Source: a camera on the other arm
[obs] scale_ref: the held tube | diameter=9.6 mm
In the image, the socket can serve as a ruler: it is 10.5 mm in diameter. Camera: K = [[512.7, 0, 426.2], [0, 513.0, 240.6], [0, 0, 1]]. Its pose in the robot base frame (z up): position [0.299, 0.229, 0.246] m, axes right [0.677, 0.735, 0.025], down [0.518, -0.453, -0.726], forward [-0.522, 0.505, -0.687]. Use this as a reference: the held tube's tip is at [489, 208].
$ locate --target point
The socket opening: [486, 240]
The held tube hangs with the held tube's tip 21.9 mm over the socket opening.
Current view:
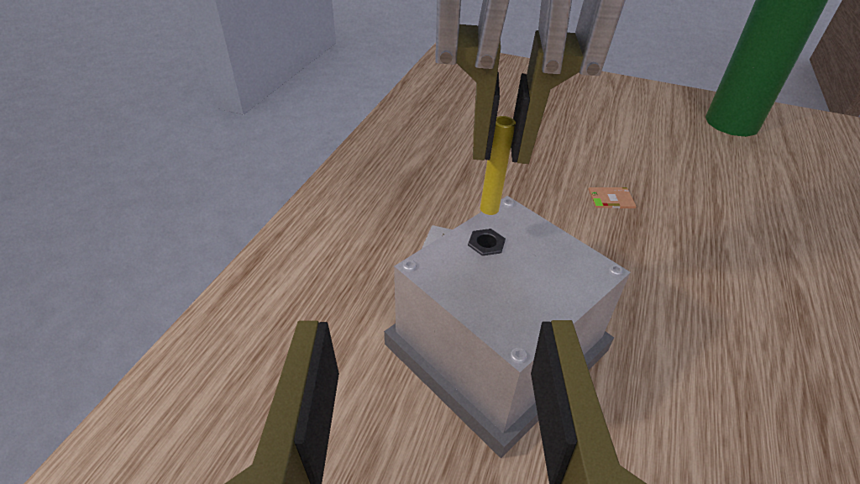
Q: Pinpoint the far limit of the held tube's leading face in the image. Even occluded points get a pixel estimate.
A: [490, 202]
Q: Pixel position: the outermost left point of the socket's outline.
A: [477, 239]
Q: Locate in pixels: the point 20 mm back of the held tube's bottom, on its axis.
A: [495, 176]
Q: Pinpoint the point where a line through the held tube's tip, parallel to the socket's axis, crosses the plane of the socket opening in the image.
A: [485, 240]
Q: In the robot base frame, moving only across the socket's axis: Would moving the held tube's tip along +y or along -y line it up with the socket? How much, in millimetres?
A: 0.8 mm +y
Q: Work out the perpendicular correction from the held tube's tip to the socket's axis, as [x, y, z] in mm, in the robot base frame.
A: [0.6, 0.8, 0.0]
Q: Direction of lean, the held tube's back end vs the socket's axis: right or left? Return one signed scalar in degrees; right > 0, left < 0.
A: 1
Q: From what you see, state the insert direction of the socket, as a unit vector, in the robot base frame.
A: [0.00, 0.00, -1.00]
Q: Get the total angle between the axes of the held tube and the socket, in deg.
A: 1
